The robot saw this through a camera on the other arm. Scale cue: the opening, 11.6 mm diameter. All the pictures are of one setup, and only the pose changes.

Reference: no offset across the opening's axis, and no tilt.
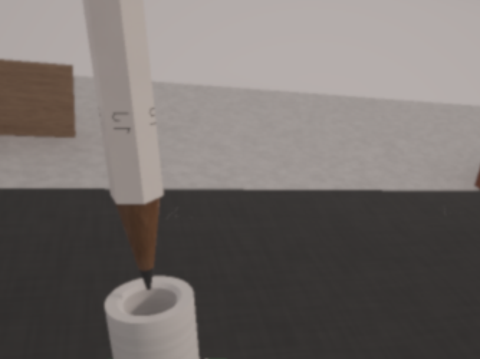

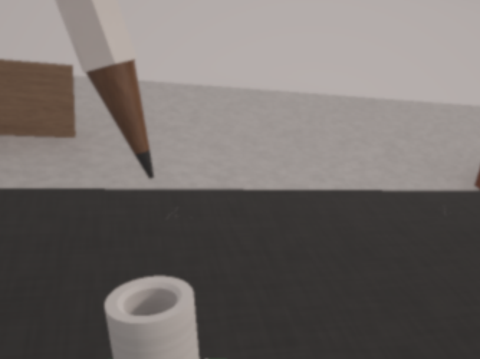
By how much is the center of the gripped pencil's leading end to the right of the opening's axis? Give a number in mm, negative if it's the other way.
3
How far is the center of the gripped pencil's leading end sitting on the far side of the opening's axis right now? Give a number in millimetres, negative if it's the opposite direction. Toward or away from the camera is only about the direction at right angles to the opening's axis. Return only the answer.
-2
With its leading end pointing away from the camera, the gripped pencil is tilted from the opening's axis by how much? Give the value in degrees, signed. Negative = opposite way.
-9
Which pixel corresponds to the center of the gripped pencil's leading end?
[151, 178]
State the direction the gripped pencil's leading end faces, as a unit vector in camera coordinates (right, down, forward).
[0.25, 0.91, 0.32]

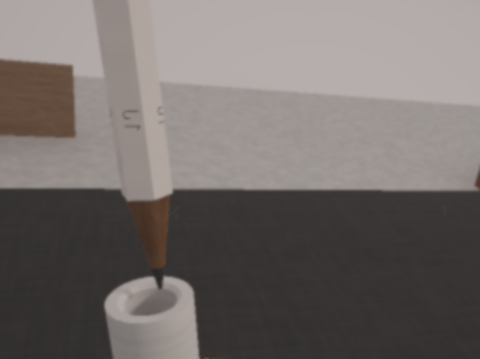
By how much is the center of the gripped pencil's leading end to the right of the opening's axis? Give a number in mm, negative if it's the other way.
2
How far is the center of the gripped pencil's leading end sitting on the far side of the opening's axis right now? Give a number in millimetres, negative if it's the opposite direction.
1
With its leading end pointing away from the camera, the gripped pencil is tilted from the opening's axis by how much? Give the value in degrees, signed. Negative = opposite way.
-5
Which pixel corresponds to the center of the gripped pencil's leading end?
[160, 288]
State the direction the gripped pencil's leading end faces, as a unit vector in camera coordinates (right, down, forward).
[0.03, 0.94, 0.33]

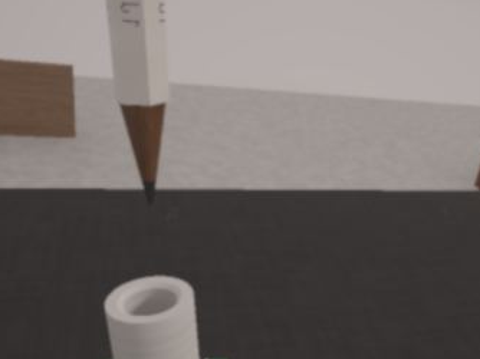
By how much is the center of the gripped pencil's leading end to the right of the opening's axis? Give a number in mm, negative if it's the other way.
2
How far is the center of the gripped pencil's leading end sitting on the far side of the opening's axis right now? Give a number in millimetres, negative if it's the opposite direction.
4
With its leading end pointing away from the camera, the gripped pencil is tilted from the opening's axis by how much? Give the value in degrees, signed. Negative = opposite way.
1
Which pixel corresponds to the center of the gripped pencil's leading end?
[150, 203]
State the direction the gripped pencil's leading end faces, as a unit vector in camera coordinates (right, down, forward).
[-0.05, 0.91, 0.40]

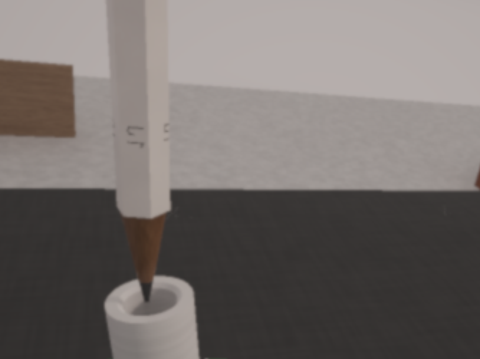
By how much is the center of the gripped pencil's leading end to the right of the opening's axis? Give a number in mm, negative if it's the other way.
-1
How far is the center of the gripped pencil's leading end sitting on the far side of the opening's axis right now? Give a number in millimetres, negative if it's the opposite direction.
-1
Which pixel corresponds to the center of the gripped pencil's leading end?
[146, 301]
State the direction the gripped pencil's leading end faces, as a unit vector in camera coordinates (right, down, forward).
[-0.09, 0.92, 0.39]

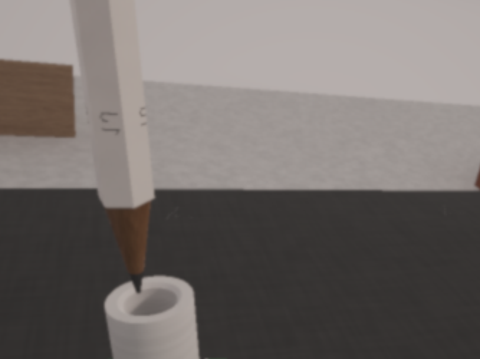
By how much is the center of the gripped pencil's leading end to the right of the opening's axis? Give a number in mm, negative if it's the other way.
-2
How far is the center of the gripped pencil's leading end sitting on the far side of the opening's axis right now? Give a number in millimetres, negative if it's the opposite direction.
-3
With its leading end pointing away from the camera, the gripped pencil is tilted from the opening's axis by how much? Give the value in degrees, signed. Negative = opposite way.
3
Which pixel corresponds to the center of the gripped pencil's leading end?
[138, 292]
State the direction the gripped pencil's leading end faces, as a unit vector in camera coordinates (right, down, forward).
[-0.04, 0.90, 0.44]
